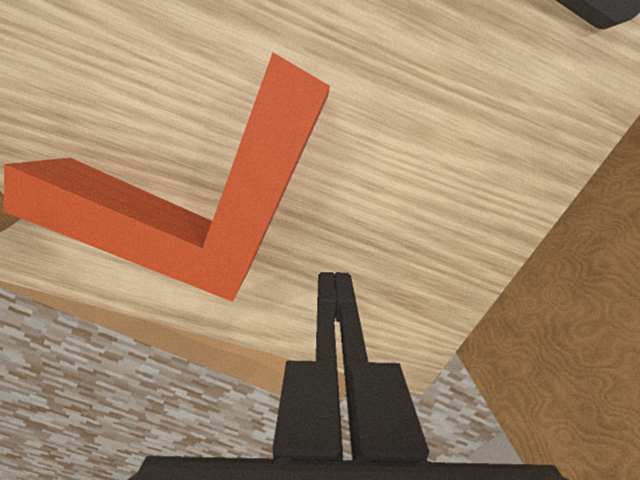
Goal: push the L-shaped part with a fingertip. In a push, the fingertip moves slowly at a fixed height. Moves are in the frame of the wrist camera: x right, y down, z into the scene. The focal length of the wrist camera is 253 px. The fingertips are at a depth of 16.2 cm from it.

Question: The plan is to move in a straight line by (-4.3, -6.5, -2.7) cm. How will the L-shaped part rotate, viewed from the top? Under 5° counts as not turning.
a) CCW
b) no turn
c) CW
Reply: a
